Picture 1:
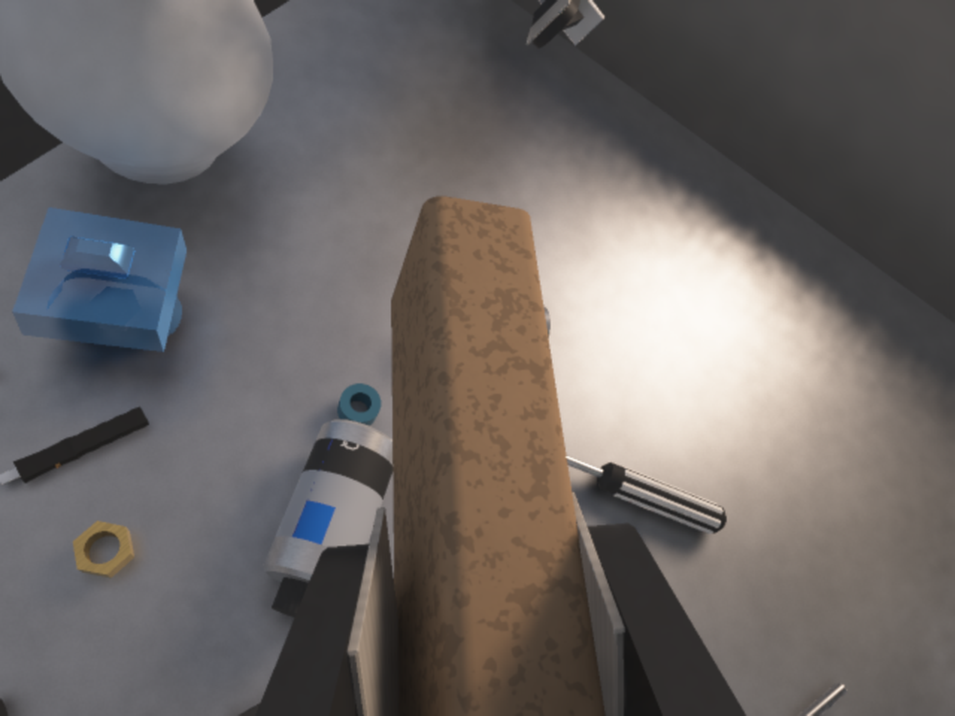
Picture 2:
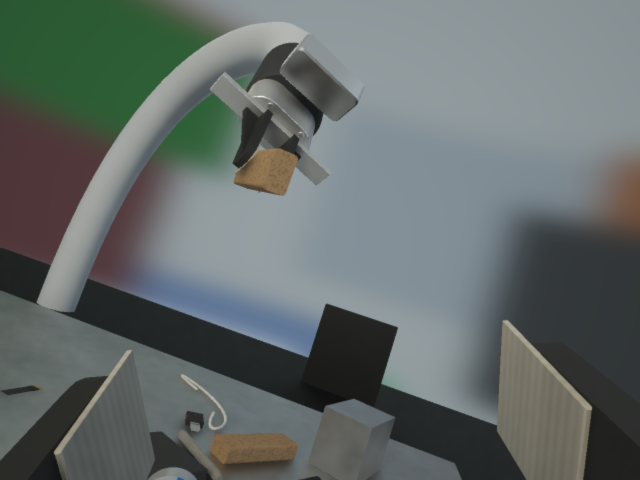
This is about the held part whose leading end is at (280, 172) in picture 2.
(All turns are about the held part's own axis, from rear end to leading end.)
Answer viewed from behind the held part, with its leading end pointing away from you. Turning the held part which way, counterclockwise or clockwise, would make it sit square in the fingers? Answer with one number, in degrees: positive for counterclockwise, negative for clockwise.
18.5

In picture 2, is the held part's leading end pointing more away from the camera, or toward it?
toward

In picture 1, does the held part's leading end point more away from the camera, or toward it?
away
